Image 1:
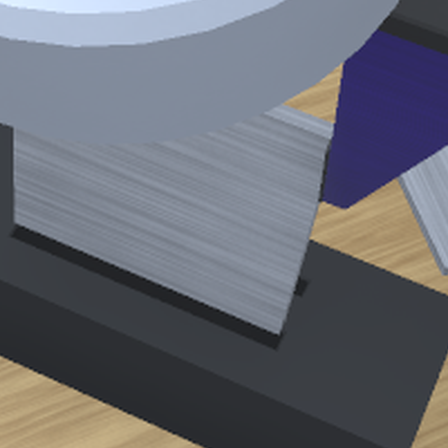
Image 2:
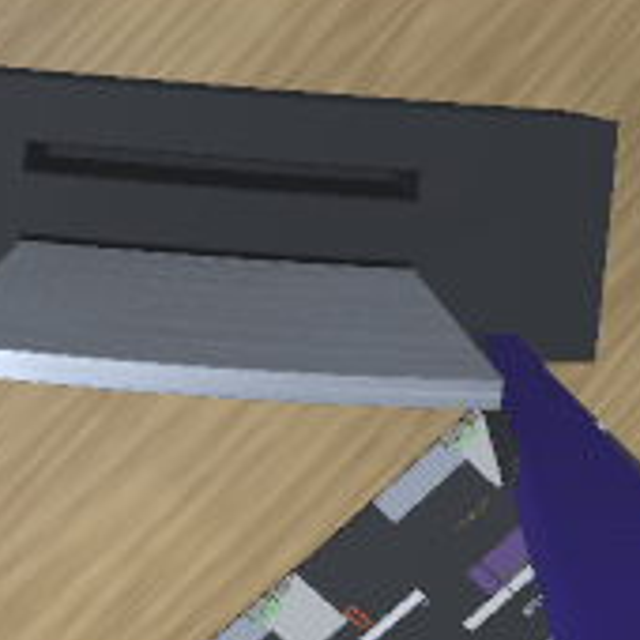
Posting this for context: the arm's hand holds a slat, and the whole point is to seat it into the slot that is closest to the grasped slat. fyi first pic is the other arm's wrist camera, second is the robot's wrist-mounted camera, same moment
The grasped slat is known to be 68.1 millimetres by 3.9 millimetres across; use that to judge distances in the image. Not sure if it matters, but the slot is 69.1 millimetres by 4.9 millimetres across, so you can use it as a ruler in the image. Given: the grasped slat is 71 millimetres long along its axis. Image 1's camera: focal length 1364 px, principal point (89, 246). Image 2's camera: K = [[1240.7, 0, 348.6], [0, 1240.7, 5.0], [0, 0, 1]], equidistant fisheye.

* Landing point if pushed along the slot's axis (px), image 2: (216, 263)
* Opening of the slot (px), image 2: (216, 265)
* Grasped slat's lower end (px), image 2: (216, 267)

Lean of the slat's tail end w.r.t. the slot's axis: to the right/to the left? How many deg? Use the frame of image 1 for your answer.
0 degrees
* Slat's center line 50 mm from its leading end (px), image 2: (216, 339)
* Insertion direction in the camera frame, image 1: [-0.04, 0.57, 0.82]
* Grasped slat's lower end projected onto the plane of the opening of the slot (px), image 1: (145, 281)
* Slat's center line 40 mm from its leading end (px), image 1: (160, 167)

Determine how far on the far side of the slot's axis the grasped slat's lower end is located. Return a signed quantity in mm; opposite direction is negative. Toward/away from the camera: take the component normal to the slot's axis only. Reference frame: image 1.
+0.3

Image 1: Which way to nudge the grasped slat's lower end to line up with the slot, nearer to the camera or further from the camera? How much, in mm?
Nearer, 0.3 mm
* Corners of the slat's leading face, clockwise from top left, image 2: (21, 240), (412, 269), (411, 290), (19, 262)
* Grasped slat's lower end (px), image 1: (146, 271)
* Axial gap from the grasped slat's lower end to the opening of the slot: 4.3 mm
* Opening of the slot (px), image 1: (144, 282)
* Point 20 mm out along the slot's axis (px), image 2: (216, 288)
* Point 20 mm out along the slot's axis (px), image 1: (151, 234)
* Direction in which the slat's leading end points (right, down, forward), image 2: [-0.10, 0.02, 0.99]

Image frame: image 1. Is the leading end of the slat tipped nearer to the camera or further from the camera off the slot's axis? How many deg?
0 degrees

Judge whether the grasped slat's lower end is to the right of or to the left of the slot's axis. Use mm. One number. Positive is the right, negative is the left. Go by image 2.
0.0
